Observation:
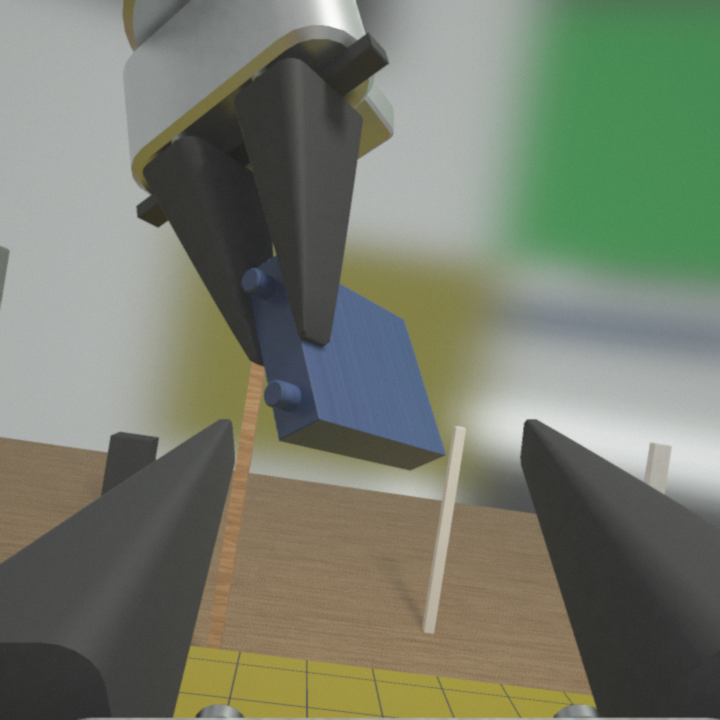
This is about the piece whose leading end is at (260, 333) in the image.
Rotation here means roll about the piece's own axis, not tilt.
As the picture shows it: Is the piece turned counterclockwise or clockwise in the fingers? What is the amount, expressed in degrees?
counterclockwise, 2 degrees
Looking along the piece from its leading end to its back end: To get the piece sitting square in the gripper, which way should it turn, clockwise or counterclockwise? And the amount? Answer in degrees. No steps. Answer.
clockwise, 2 degrees
